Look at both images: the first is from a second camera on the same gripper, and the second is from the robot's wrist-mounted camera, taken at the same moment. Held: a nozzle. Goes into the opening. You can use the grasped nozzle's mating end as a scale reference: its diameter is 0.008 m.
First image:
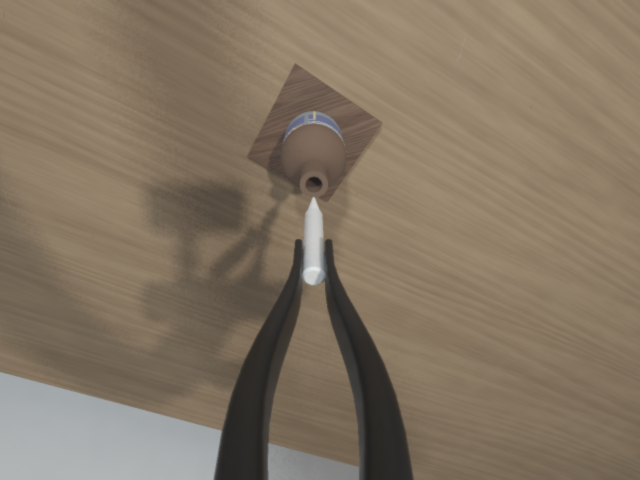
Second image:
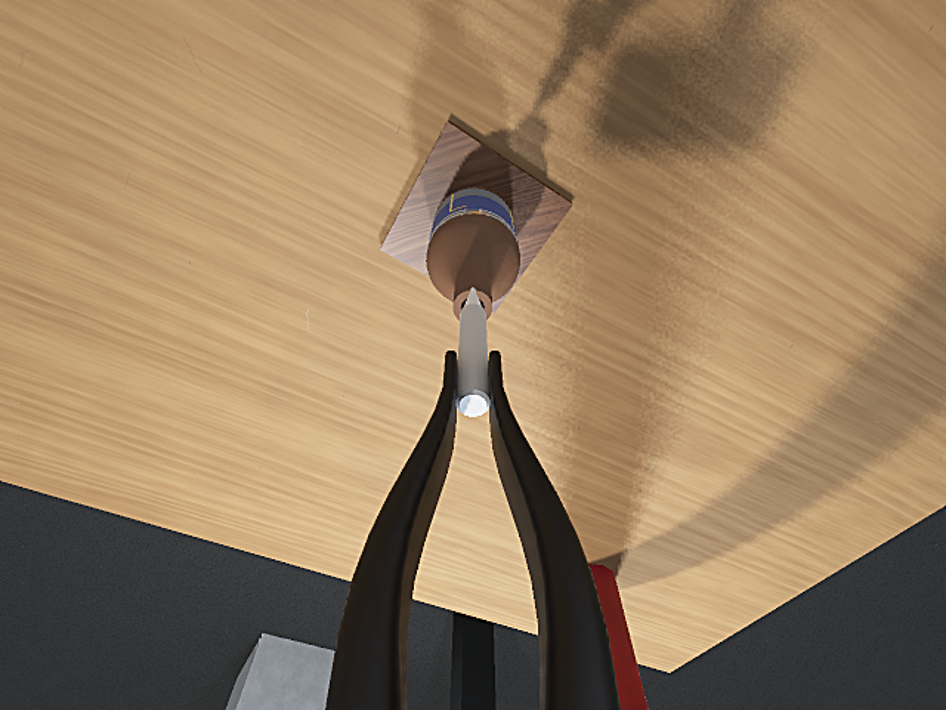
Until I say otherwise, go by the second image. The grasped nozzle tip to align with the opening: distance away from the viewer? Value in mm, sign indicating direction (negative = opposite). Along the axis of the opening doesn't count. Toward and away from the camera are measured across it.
8.4

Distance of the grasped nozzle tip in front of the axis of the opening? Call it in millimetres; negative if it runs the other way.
8.4

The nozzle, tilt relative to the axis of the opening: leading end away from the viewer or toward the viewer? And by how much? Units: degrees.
Away, 1 degree
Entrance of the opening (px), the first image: [313, 184]
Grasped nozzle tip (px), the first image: [313, 198]
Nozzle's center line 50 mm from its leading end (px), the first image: [313, 246]
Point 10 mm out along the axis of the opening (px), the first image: [314, 191]
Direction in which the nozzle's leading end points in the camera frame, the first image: [0.00, -0.54, 0.84]
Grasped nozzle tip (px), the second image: [472, 289]
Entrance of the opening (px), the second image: [472, 308]
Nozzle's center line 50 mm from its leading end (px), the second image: [472, 359]
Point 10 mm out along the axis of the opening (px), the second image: [472, 320]
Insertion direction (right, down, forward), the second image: [0.01, -0.56, 0.83]
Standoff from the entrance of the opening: 0.2 mm
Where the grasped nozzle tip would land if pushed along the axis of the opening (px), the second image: [472, 289]
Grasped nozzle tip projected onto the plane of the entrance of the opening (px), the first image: [313, 198]

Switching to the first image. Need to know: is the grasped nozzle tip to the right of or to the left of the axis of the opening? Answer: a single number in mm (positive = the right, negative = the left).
-0.2
